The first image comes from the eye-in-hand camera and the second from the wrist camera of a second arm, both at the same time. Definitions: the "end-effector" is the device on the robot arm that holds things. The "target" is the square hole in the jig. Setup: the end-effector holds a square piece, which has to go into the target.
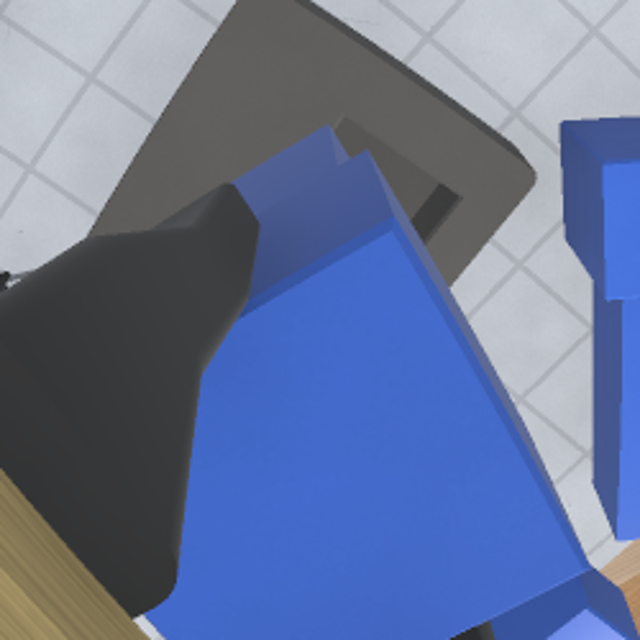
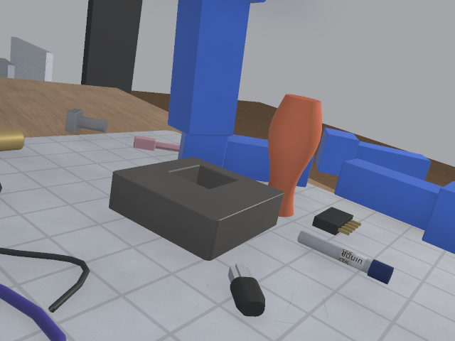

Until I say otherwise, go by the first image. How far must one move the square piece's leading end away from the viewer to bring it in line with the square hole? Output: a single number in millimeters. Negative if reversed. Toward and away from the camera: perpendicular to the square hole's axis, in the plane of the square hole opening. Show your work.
The first image: tip at (302, 223), square hole at (361, 212)
The second image: tip at (199, 130), square hole at (204, 175)
Let g be the gap along the axis, d the offset away from the first image's camera, and s the offset to the right in the first image
s ≈ -15.9 mm
In the first image it looks 0.9 mm out along the axis: 0.3 g + 0.95 d + 0.09 s = 0.9
In the second image it looks 33.3 mm out along the axis: 0.95 g + 0.02 d + 0.31 s = 33.3
Solving: g = 40.5 mm, d = -10.3 mm
Final answer: 10.3
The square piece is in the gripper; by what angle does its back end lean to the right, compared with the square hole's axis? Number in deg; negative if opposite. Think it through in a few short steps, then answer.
Tip at (302, 223)
50 mm back along its center line: (303, 284)
If it were straight, that would be at (298, 300)
The difference has a component of 6.8 px to the right
At about 4.98 px/mm, that's 6.8 / 4.98 = 1.4 mm
Its back end leans asin(1.4 / 50) = 2° that way, so its tip points to the left
Final answer: 2
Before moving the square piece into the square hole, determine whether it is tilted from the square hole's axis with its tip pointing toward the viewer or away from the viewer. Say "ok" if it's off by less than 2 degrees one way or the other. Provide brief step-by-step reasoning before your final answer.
If it were straight, the square piece would be seen about 18° from end-on
It's seen about 14° from end-on
Its back end leans 18 - 14 = 4° toward the viewer, so its tip points away from the viewer
Final answer: away
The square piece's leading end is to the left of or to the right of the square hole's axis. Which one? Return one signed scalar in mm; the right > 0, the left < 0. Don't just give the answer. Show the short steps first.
Tip at (302, 223), square hole at (361, 212)
Gap along the axis ≈ 40.4 mm
Pushed straight in, it lands at (305, 180)
Its miss has a component of 55.0 px to the left
Scale that way ≈ 3.45 px/mm
Offset = 55.0 / 3.45 = 15.9 mm
Final answer: -15.9
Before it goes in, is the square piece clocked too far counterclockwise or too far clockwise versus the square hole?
clockwise
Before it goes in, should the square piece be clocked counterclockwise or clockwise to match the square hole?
counterclockwise
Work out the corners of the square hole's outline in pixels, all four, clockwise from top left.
(344, 117), (460, 197), (376, 301), (263, 229)
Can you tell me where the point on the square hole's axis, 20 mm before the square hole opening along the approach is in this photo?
(364, 234)
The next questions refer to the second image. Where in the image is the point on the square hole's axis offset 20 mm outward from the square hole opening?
(208, 153)
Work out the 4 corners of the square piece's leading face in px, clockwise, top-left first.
(169, 125), (208, 126), (230, 135), (189, 135)
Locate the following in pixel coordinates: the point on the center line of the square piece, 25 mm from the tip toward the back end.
(203, 98)
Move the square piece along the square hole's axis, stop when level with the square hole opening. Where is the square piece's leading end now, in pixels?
(190, 179)
